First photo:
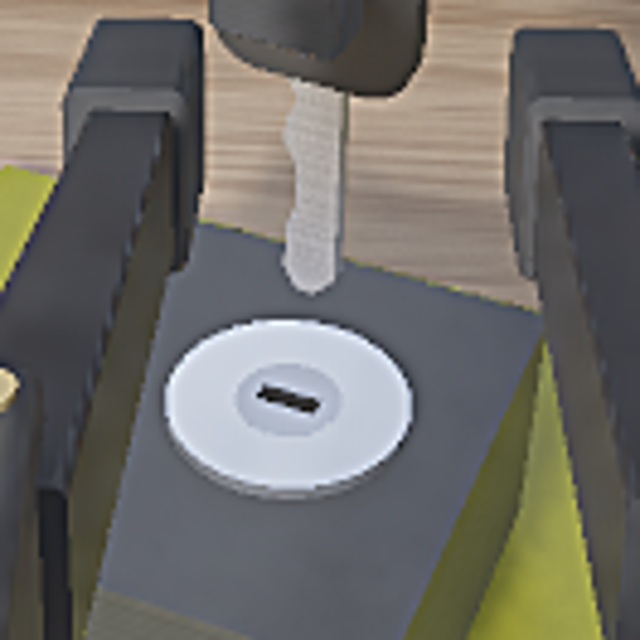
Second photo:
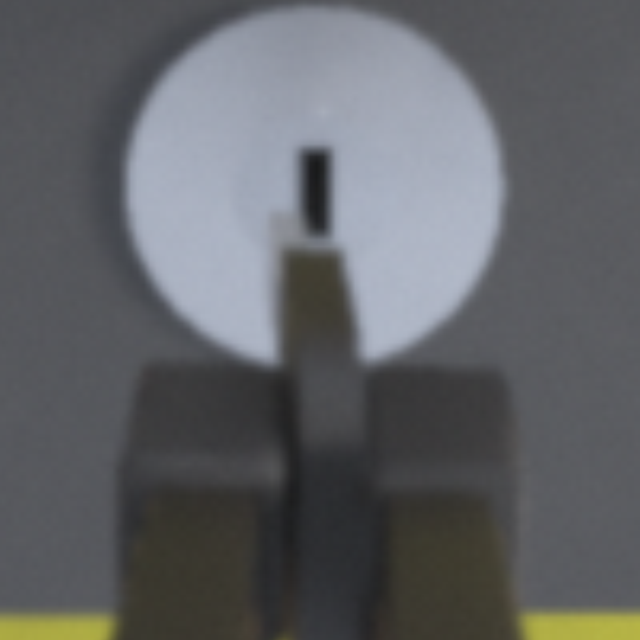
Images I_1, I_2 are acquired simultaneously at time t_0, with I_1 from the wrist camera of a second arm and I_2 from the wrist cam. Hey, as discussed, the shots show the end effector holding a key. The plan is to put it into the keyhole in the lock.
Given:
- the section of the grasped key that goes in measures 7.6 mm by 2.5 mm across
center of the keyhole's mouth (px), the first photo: [288, 399]
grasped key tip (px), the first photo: [308, 284]
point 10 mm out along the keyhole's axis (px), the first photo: [291, 339]
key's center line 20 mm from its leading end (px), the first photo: [312, 157]
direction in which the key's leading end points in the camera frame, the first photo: [-0.05, 0.78, 0.62]
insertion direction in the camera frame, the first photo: [-0.07, 0.82, 0.56]
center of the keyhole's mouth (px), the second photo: [314, 193]
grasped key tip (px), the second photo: [281, 249]
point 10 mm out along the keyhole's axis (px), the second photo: [313, 230]
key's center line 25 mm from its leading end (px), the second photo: [299, 364]
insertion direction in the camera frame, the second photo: [-0.01, -0.42, 0.91]
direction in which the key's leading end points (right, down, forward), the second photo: [-0.08, -0.41, 0.91]
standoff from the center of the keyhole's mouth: 17.3 mm
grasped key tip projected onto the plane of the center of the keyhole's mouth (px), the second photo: [286, 182]
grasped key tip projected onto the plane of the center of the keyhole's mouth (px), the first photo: [302, 390]
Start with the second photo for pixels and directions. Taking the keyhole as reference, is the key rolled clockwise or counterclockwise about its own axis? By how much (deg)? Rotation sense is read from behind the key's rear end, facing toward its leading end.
2° clockwise
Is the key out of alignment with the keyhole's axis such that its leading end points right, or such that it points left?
left
